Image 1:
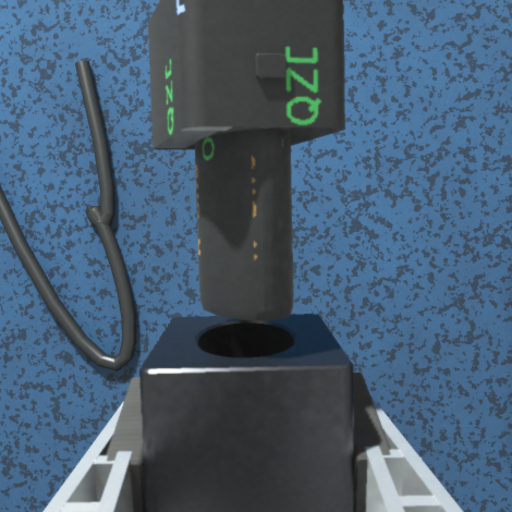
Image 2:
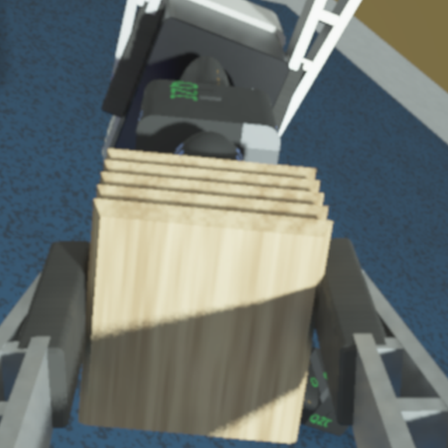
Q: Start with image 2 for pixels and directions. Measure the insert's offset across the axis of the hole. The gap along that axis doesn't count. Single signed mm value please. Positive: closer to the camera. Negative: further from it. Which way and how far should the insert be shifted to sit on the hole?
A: -5.5
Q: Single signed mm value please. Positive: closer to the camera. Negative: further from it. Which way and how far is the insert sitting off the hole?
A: 5.5
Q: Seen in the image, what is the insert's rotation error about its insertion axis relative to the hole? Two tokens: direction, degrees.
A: anticlockwise 16
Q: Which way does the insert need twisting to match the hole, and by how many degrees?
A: Clockwise, 16°
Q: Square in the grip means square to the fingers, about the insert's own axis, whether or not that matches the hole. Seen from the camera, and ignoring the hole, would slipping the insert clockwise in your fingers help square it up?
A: No
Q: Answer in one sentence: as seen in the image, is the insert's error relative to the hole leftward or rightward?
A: Its error is rightward.
